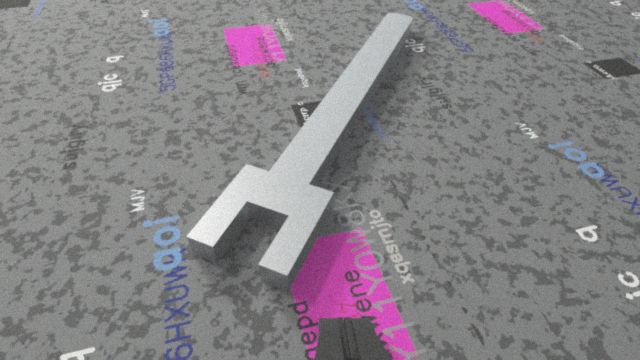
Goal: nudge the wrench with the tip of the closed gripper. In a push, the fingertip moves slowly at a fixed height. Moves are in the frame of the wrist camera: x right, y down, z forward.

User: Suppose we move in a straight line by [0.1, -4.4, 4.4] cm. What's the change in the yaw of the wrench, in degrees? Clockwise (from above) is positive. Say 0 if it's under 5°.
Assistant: 0

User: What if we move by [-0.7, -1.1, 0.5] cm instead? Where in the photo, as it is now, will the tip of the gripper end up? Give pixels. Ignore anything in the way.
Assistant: [320, 283]

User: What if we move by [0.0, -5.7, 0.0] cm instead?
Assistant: [343, 130]
